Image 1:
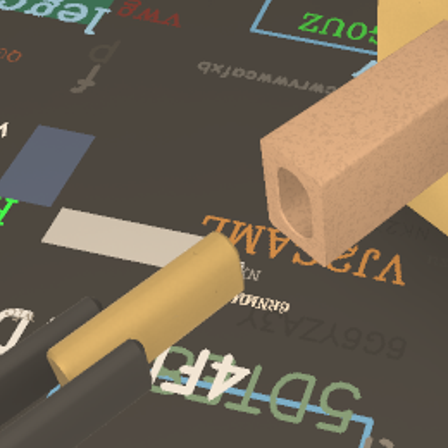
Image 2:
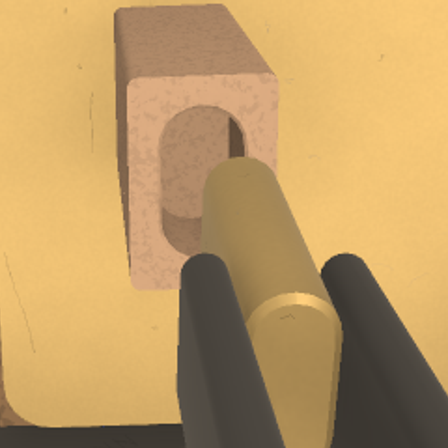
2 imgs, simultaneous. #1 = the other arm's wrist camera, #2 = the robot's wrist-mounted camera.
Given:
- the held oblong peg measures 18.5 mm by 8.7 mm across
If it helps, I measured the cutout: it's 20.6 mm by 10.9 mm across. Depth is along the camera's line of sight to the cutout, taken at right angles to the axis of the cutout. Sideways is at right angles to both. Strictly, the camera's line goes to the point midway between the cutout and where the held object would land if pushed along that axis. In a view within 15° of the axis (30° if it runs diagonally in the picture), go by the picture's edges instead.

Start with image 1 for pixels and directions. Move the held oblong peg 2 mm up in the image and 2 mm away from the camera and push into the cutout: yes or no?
No. Swing the held oblong peg's rear end 2.1° toward the camera, pivoting on its tip. Turn it 2.1° counterclockwise, as seen from its rear end. Then make that move, and guide it straight in.
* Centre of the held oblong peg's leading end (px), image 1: [230, 259]
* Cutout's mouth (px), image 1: [293, 204]
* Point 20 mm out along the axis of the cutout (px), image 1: [221, 256]
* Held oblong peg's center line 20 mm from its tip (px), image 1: [151, 318]
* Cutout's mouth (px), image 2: [202, 185]
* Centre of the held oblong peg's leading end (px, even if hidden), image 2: [237, 229]
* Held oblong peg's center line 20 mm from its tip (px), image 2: [260, 299]
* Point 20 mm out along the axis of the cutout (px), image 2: [218, 234]
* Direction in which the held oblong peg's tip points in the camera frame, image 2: [0.00, -0.41, 0.91]
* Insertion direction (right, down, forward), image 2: [0.00, -0.37, 0.93]
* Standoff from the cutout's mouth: 19 mm
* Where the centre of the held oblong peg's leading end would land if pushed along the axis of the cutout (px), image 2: [220, 182]
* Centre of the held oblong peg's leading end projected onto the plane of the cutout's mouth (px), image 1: [300, 209]
